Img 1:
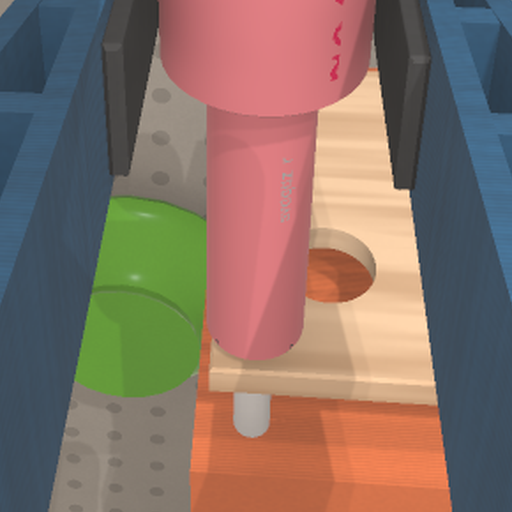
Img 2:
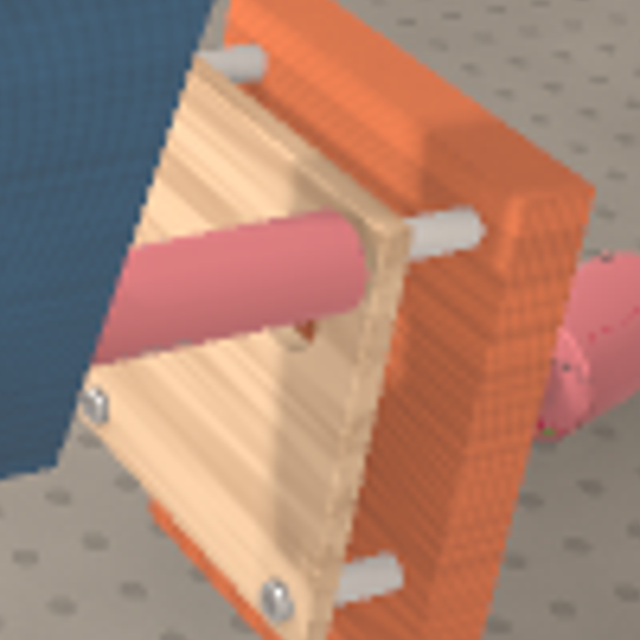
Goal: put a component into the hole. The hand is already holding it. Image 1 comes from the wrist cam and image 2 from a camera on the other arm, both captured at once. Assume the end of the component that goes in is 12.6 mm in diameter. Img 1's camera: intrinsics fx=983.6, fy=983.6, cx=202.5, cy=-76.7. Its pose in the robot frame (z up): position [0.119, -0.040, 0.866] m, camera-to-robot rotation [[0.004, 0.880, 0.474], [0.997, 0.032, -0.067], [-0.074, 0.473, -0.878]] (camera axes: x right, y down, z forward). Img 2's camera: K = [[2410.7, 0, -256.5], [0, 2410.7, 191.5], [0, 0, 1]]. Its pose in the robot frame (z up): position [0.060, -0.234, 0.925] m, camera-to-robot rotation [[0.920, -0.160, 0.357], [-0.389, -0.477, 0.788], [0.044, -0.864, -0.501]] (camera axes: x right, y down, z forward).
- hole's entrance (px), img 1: (327, 263)
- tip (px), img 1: (254, 318)
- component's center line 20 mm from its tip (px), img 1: (259, 203)
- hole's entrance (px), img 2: (285, 298)
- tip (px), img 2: (333, 261)
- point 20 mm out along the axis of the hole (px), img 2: (147, 327)
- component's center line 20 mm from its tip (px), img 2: (189, 290)
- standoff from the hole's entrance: 2.1 mm
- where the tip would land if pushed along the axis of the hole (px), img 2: (348, 257)
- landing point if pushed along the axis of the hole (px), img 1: (254, 329)
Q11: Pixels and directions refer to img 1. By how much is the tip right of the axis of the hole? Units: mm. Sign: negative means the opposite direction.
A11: -9.3
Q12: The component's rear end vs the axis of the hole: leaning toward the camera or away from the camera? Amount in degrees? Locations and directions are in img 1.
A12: 0.2° away
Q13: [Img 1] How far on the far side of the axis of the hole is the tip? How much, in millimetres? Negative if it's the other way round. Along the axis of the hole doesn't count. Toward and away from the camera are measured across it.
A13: -12.3
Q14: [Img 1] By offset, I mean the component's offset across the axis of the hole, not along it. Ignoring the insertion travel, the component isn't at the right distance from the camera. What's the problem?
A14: It's too close to the camera.
